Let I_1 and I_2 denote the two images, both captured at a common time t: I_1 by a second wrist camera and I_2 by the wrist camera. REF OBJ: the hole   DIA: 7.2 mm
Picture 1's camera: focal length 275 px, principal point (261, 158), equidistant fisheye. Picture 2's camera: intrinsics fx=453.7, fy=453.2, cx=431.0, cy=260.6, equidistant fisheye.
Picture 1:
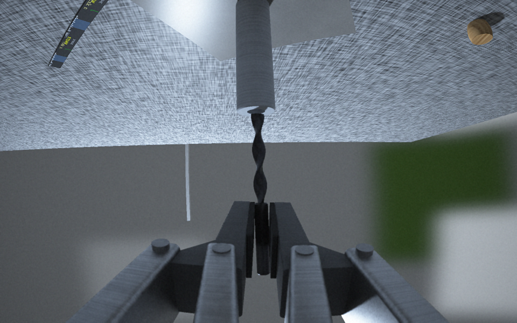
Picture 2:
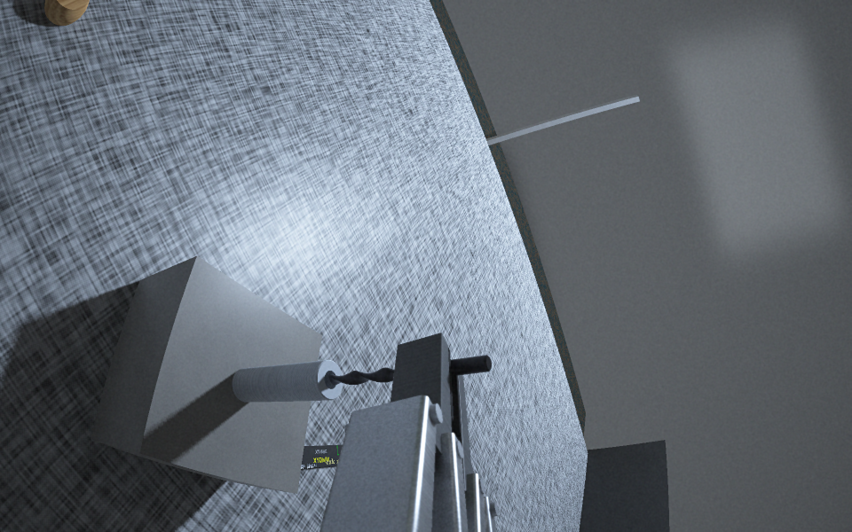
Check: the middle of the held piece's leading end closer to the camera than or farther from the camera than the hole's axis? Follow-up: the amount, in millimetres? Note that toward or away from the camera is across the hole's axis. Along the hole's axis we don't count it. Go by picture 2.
Closer, 1 mm
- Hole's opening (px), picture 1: (256, 111)
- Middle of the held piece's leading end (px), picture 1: (257, 114)
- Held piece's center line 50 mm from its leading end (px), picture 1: (262, 241)
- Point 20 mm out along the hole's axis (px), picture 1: (257, 161)
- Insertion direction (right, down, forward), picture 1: [-0.04, -0.99, 0.11]
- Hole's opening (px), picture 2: (330, 379)
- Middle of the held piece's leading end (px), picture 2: (331, 379)
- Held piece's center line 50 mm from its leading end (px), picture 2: (450, 367)
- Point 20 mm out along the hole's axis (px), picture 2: (372, 376)
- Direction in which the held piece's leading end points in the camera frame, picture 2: [-0.87, 0.21, 0.44]
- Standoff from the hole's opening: 1 mm
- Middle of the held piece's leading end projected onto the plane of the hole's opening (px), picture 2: (329, 379)
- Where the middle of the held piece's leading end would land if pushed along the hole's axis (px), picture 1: (257, 111)
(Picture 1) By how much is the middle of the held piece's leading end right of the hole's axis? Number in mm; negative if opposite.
1
